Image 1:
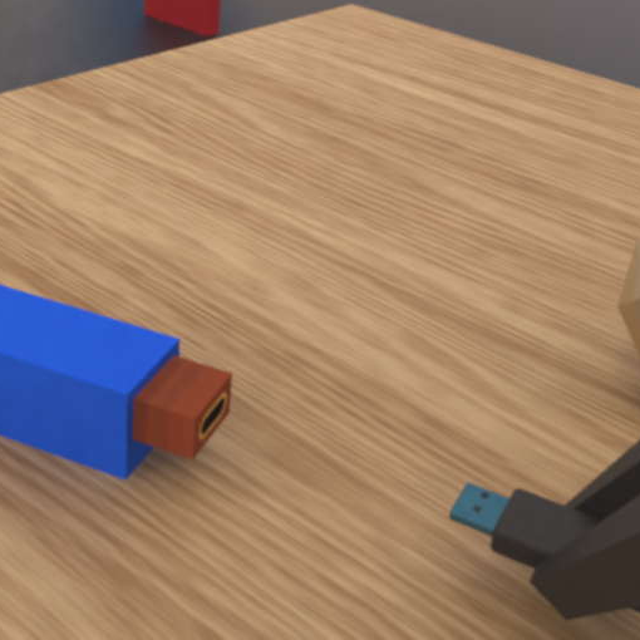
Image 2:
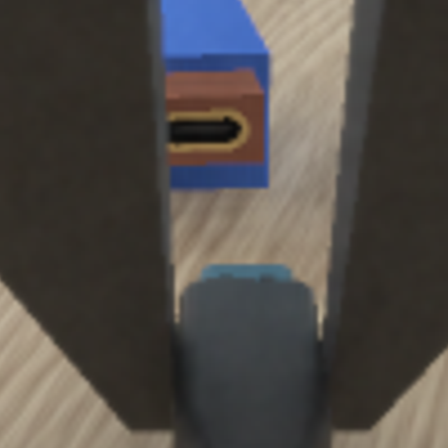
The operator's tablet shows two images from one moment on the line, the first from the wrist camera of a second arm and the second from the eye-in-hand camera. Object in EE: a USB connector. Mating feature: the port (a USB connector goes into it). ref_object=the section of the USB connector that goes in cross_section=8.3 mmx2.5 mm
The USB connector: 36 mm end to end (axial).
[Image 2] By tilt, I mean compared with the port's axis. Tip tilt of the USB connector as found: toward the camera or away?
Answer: As found, the tip is tilted 2° away from the camera.

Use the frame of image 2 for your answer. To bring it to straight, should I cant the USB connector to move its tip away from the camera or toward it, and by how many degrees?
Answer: Tip toward the camera, 2°

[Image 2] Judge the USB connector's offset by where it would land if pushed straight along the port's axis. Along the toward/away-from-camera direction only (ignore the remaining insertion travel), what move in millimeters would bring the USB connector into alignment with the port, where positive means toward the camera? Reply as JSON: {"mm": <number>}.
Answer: {"mm": 1}

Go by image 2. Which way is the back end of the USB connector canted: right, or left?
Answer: It's canted left.
